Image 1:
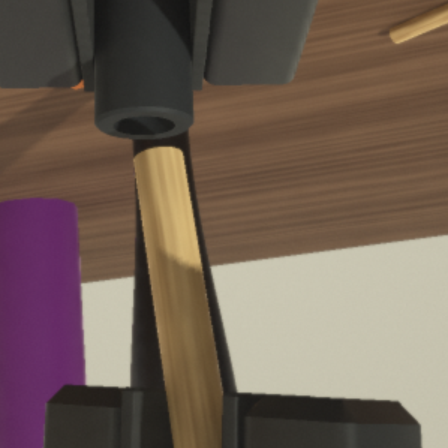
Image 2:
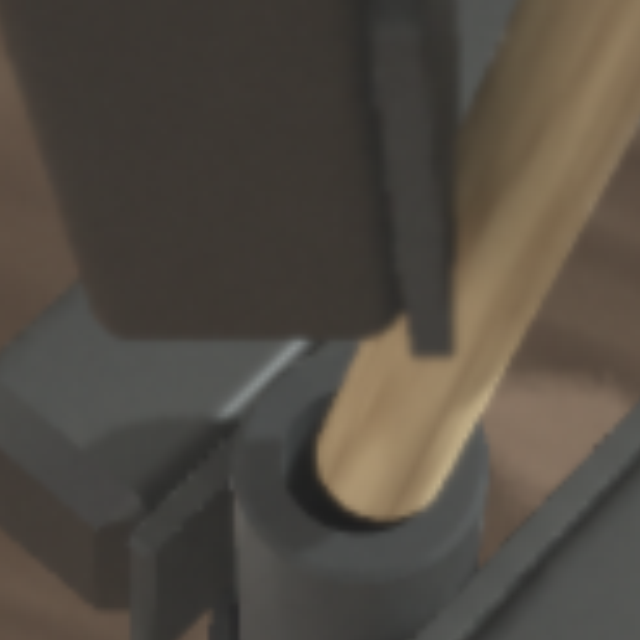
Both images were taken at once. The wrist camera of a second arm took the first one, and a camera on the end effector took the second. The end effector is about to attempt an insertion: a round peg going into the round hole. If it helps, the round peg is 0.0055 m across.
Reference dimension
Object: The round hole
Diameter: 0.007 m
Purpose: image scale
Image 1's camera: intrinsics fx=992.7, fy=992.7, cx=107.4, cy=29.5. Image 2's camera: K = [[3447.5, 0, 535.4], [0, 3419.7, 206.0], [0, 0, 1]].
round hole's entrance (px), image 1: (144, 126)
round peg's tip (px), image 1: (158, 157)
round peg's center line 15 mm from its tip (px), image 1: (178, 290)
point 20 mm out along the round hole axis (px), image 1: (147, 309)
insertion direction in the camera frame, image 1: [0.00, -0.92, 0.39]
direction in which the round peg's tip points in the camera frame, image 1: [-0.12, -0.85, 0.51]
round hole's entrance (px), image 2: (361, 459)
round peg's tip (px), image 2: (381, 458)
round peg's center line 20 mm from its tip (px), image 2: (484, 251)
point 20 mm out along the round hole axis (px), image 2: (370, 262)
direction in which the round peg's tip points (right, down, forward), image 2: [-0.23, 0.45, 0.86]
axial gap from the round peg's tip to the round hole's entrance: 3 mm
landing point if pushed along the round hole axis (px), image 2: (379, 488)
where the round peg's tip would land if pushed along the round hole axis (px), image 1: (157, 127)
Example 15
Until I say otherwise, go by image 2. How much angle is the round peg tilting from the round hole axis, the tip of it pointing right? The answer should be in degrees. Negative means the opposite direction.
-10
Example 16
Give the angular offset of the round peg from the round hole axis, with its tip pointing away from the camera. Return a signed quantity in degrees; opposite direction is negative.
-1
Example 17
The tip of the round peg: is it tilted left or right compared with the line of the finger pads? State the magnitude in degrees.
14° left
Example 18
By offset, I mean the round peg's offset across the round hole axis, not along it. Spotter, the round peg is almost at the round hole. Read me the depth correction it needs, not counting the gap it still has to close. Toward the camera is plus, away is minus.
-1 mm
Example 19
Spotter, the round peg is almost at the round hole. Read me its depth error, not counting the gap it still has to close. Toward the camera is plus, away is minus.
+1 mm
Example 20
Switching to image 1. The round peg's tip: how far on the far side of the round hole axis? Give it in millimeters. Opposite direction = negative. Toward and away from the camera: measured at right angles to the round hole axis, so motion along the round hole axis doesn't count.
1
